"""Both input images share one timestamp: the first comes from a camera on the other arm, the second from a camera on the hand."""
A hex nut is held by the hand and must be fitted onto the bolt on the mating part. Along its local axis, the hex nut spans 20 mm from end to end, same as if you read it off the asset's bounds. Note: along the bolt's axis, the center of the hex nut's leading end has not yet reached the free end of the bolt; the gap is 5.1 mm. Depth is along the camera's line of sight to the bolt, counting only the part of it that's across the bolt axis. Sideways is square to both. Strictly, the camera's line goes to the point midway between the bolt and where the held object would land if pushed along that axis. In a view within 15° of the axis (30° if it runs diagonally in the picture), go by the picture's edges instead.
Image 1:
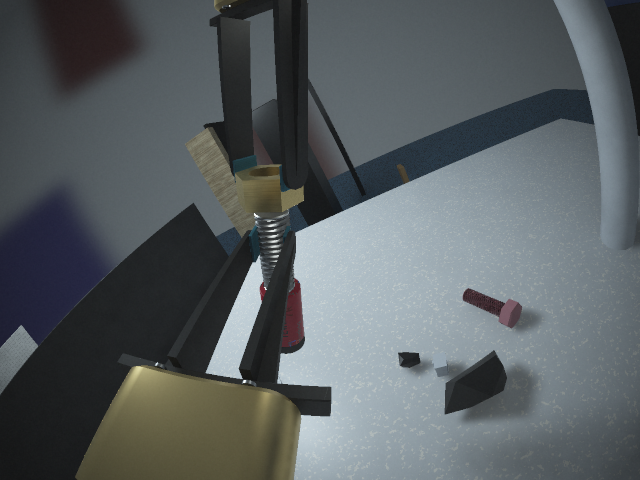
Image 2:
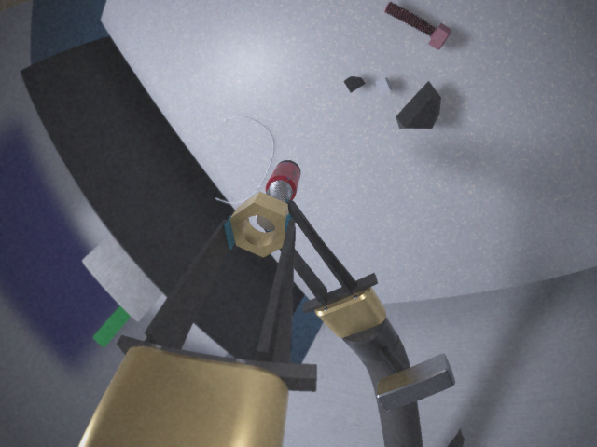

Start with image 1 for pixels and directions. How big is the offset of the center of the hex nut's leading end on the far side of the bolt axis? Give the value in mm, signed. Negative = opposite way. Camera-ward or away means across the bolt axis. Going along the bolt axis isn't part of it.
4.1
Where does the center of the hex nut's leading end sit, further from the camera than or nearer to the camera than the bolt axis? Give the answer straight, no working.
Further
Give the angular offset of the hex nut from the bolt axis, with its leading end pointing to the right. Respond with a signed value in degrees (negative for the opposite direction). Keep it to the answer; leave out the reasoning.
0
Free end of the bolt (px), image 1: (271, 210)
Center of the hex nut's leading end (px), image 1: (270, 201)
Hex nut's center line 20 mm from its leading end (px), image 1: (267, 171)
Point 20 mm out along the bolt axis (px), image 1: (268, 181)
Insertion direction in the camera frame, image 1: [0.02, 0.88, 0.47]
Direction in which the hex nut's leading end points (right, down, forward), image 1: [0.02, 0.88, 0.47]
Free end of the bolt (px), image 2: (269, 218)
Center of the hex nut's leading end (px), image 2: (264, 218)
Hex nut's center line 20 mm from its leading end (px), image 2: (258, 231)
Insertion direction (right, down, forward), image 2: [0.08, -0.47, 0.88]
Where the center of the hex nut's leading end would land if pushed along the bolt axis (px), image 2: (265, 215)
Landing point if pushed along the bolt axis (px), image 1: (271, 208)
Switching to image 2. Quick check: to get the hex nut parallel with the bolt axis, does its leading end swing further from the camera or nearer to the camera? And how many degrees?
0°
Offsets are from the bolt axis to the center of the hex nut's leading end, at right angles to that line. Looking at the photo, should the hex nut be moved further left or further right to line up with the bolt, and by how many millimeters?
Further right, 4.0 mm
